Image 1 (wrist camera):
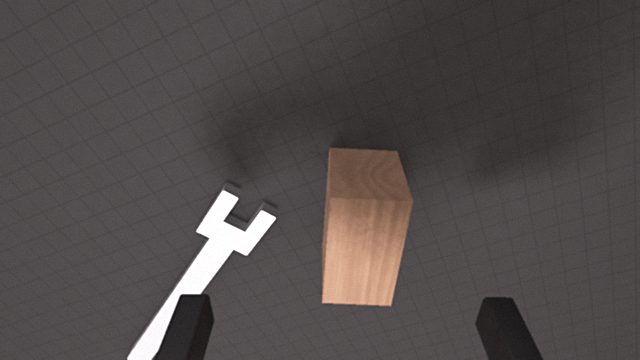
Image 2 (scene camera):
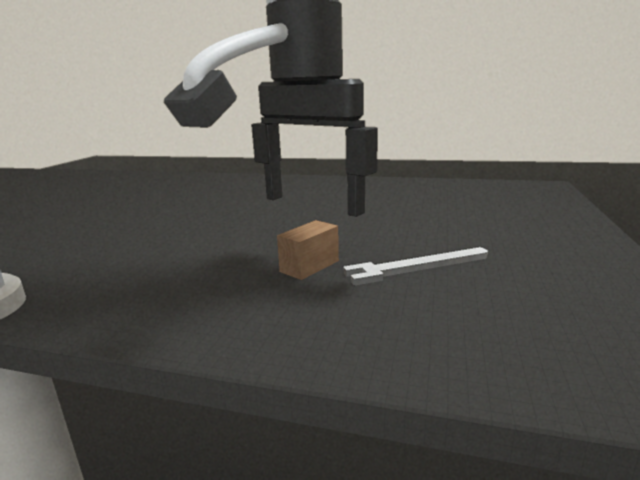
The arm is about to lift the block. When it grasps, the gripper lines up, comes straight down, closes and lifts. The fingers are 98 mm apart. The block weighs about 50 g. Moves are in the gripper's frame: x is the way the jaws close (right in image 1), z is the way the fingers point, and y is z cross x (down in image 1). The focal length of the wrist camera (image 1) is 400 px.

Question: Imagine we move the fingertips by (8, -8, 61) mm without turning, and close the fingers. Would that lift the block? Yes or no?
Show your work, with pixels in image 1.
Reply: Open fingertips: (256, 195) and (457, 197)
Their height above the table: 10 mm
Way in: clear.
The fingers overlap it by 32 mm from their tips.
Width at the pads: 32 mm
Once gripped, the pads press on it head-on.
Weight: about 50 g
Center of mass: (359, 226), 9 mm horizontally from the middle of where it's gripped
The pads can hold that.
Answer: Yes

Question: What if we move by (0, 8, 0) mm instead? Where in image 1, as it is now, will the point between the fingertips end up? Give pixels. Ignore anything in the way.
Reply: (344, 322)

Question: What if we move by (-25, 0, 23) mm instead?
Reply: (282, 262)
